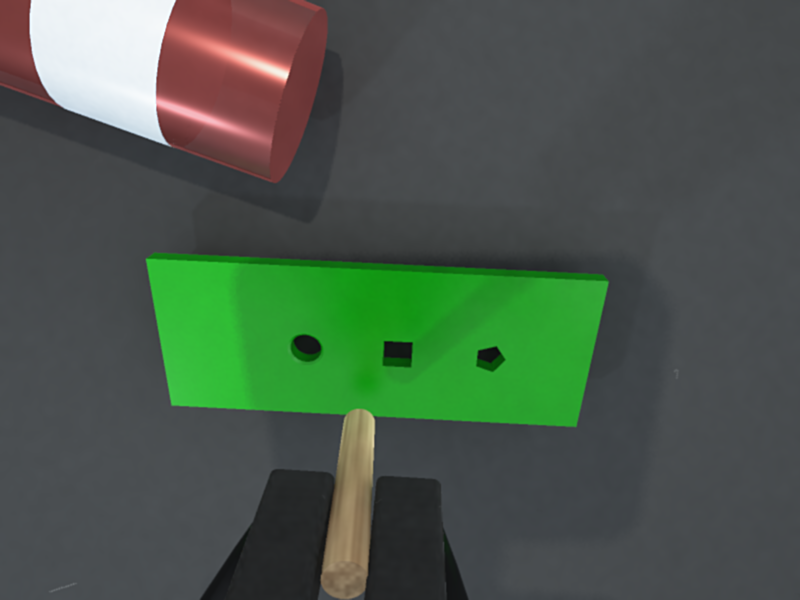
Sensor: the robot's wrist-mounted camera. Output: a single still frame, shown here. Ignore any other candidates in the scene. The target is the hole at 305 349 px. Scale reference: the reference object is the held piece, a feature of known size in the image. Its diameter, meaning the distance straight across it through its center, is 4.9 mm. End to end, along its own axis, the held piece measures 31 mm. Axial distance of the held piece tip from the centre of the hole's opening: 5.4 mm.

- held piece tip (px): (359, 422)
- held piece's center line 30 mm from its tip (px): (345, 570)
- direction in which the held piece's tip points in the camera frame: [-0.03, -0.29, 0.96]
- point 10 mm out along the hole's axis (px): (291, 384)
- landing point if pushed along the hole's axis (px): (362, 402)
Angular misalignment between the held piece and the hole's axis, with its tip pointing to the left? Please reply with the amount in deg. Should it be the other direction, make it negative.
1
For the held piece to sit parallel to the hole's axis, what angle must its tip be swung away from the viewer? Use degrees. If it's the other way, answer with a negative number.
-8
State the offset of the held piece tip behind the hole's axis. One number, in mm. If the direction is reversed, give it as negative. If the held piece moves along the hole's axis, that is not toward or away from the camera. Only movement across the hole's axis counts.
7.3
